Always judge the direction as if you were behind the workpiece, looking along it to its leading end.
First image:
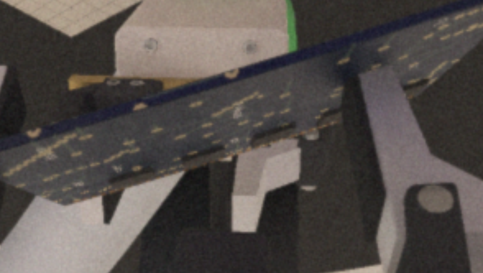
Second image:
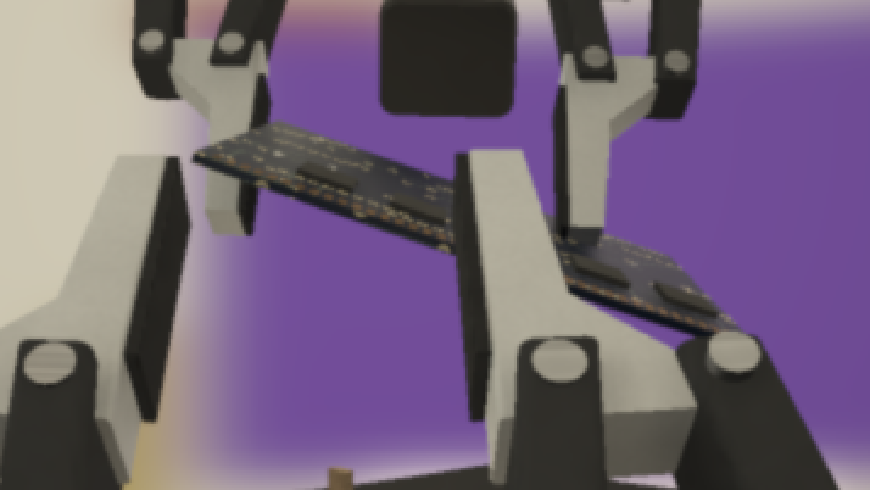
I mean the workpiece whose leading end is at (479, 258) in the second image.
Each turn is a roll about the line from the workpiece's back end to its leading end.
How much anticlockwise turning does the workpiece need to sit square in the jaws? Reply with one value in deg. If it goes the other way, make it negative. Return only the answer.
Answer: -17
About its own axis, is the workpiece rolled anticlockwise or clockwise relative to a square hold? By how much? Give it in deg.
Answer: Anticlockwise, 17 degrees
